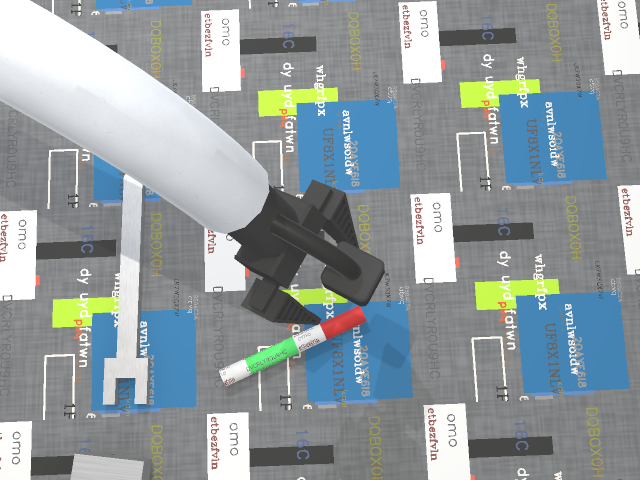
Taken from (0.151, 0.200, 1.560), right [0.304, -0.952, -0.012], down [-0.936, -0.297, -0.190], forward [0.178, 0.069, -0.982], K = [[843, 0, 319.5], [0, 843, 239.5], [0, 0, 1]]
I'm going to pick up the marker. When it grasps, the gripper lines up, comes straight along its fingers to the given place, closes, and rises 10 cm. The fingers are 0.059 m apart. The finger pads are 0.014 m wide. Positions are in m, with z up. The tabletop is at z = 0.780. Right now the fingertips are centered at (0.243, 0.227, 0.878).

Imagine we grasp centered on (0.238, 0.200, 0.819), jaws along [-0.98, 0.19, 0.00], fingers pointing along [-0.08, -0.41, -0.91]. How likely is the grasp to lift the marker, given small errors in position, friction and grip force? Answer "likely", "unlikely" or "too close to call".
unlikely
